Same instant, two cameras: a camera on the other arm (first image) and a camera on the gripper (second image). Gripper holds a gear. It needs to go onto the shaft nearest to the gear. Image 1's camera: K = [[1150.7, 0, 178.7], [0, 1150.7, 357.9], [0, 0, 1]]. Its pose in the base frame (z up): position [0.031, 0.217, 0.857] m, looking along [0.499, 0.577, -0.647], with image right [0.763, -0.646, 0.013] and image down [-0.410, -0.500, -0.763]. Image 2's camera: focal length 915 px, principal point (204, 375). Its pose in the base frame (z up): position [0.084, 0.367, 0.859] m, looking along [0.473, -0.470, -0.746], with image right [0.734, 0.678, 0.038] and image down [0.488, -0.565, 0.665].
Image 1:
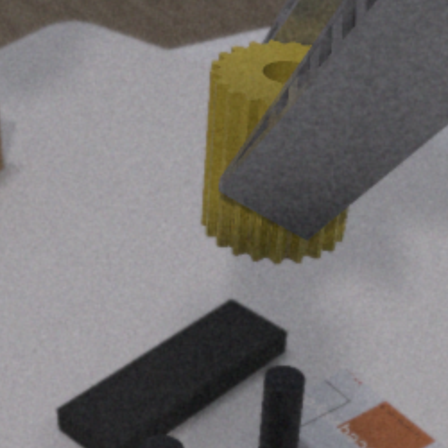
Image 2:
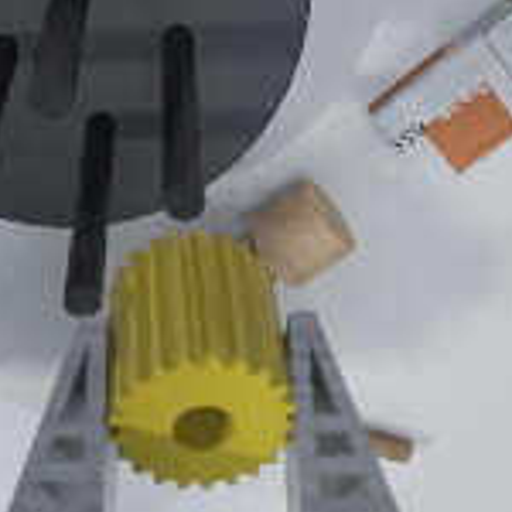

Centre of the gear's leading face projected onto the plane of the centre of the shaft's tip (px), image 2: (186, 180)
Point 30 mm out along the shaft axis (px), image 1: (299, 225)
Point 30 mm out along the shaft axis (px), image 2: (189, 321)
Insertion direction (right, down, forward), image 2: [-0.04, -0.67, 0.75]
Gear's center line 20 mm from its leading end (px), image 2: (201, 403)
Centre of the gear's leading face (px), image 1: (272, 223)
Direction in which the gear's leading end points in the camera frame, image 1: [-0.04, 0.78, 0.63]
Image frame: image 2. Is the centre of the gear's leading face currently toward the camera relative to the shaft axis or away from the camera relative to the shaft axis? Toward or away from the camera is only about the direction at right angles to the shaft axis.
Toward
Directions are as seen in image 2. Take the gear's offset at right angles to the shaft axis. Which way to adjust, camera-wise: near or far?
Far.
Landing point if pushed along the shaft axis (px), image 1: (261, 375)
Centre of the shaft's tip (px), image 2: (184, 202)
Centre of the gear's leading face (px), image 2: (191, 295)
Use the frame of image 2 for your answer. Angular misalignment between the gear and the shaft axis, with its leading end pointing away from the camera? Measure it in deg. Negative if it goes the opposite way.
-1.4
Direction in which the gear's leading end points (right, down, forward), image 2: [-0.07, -0.68, 0.73]
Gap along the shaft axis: 29.7 mm
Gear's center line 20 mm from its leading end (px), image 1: (286, 99)
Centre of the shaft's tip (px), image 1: (284, 378)
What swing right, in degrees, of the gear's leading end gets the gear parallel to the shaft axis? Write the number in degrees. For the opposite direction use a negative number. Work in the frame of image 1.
1.4
